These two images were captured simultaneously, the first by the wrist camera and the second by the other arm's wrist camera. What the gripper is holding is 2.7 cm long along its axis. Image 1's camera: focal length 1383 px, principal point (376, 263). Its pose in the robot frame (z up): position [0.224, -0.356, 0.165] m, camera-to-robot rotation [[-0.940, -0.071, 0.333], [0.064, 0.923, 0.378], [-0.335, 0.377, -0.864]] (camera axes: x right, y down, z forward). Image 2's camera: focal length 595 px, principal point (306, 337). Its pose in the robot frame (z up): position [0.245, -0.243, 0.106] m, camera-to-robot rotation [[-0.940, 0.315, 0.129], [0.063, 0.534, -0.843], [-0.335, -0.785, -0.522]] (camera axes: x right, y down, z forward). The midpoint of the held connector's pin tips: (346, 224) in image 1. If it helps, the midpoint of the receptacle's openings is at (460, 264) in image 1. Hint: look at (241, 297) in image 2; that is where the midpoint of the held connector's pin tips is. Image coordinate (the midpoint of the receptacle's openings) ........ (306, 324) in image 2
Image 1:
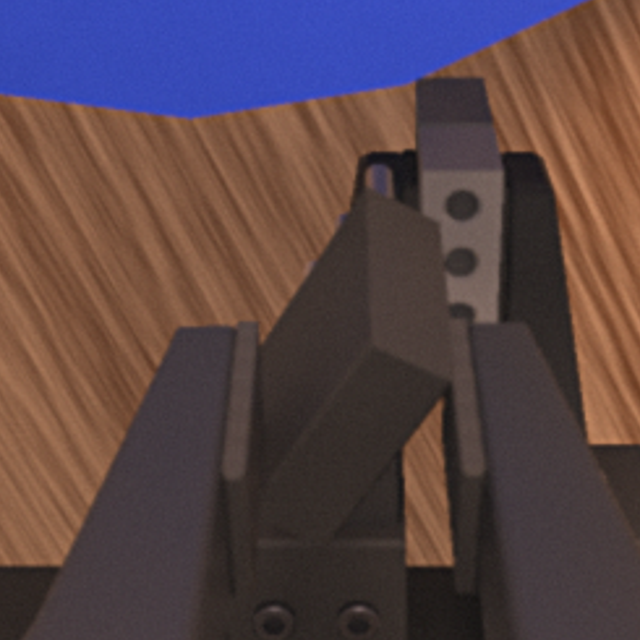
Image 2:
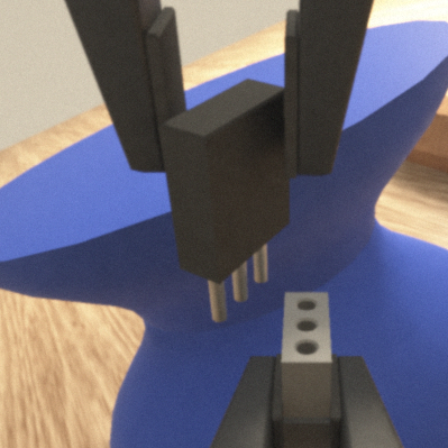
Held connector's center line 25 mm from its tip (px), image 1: (347, 426)
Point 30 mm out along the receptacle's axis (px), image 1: (487, 480)
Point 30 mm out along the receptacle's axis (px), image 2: (306, 96)
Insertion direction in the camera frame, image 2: [0.00, 0.80, 0.60]
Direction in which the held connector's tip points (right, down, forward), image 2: [-0.02, 0.73, 0.68]
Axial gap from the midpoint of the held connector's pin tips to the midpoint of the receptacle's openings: 1.6 mm
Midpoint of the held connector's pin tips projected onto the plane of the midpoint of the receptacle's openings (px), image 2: (242, 306)
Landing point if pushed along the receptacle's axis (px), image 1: (346, 215)
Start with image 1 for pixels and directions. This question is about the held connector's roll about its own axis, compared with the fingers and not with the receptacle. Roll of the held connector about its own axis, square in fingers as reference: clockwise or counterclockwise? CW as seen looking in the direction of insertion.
Clockwise
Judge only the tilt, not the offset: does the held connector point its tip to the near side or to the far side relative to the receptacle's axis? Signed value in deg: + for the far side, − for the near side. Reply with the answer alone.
-6
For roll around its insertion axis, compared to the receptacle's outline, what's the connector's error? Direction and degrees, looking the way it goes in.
Clockwise 30°
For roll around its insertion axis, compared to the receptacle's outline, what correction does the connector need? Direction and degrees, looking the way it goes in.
Counterclockwise 30°
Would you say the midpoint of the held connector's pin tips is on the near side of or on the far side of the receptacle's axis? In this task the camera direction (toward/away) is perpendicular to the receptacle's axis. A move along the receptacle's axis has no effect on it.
Near side
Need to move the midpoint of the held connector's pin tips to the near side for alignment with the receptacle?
No
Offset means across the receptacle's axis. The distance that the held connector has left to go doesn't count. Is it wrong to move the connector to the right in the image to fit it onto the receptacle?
No
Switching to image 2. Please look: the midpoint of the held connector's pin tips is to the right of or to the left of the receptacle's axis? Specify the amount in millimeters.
Left, 8.9 mm
